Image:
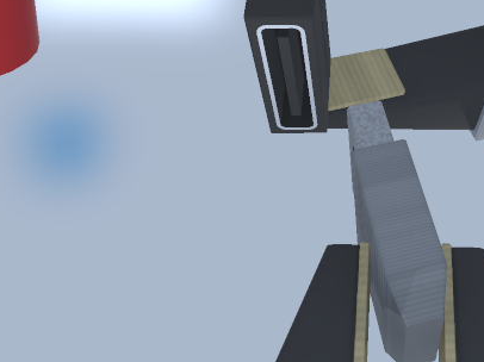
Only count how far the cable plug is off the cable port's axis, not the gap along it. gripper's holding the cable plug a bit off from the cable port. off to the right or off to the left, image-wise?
to the right
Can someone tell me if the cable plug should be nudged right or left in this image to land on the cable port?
It should be nudged left.
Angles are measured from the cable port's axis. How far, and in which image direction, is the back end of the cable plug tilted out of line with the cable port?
13.8° to the right
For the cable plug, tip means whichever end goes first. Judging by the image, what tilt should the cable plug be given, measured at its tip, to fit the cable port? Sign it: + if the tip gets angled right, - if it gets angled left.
13.8°
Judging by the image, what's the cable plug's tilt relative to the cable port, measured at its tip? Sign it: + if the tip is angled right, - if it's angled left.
-13.8°
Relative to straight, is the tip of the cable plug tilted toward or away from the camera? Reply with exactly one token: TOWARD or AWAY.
AWAY
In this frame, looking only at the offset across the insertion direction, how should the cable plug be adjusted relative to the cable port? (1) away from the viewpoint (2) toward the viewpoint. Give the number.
2
